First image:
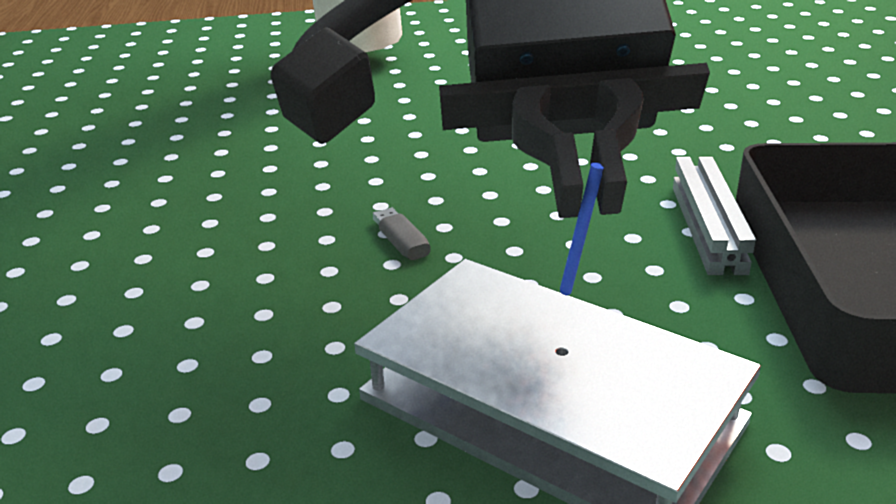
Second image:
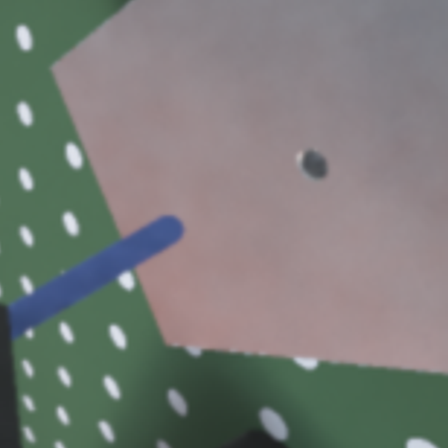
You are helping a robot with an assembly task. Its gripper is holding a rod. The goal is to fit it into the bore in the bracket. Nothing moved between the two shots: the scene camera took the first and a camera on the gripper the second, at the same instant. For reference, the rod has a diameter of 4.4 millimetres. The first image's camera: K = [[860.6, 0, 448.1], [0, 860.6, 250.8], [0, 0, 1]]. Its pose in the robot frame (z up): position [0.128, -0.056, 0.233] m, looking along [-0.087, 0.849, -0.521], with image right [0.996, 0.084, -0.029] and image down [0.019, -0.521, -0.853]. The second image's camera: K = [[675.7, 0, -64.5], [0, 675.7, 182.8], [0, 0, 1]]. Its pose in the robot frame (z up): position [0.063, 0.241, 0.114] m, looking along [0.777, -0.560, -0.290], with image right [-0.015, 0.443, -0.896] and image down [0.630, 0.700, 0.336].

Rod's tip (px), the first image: (564, 294)
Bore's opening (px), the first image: (561, 351)
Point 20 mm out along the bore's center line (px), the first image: (564, 308)
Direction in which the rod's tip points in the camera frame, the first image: [-0.15, 0.86, 0.50]
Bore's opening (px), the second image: (312, 165)
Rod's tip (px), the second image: (180, 222)
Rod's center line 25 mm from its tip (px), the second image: (36, 307)
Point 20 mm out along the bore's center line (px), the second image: (214, 209)
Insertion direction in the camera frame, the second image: [0.90, -0.34, 0.29]
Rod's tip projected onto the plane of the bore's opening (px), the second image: (312, 163)
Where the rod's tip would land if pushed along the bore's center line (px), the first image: (561, 351)

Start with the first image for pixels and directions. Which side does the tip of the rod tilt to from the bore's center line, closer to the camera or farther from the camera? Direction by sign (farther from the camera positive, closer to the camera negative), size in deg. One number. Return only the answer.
-3

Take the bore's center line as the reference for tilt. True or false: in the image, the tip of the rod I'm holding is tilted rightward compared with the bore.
False

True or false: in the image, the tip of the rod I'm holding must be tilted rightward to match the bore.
True
